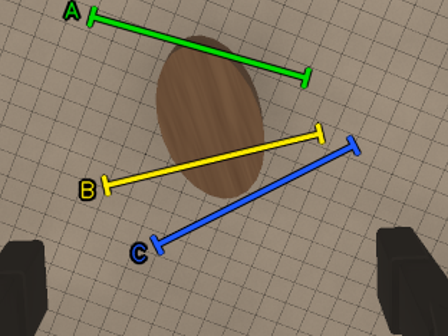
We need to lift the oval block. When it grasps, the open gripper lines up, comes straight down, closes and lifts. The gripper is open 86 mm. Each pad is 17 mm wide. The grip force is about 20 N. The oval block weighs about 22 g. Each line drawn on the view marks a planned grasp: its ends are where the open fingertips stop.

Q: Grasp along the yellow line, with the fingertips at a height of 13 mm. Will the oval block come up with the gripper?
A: Yes.
